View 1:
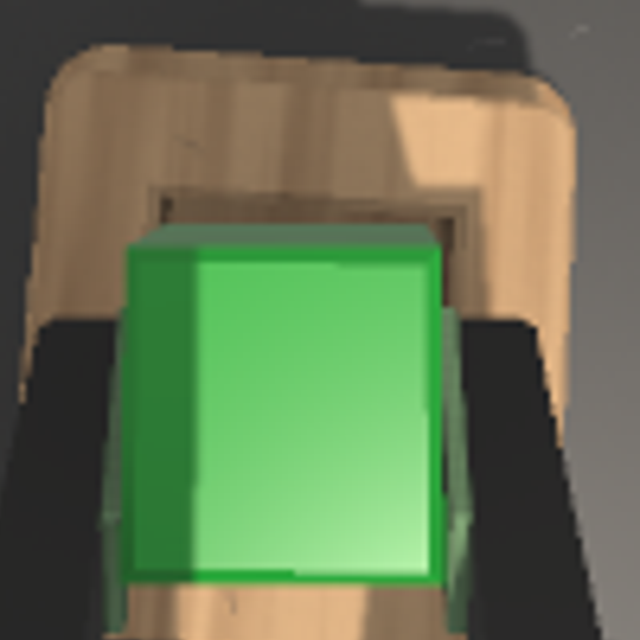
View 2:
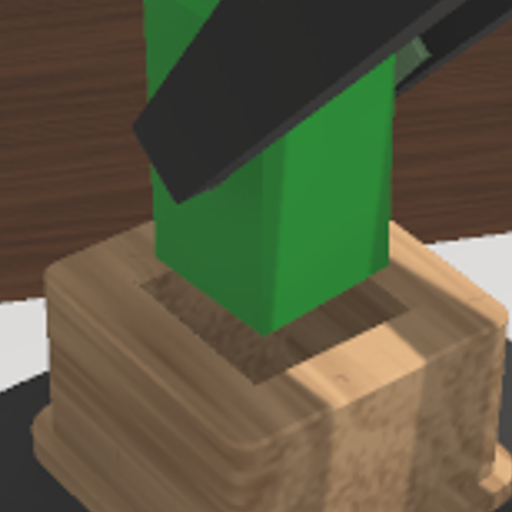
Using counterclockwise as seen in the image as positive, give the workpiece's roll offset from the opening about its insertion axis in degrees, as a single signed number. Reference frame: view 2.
4
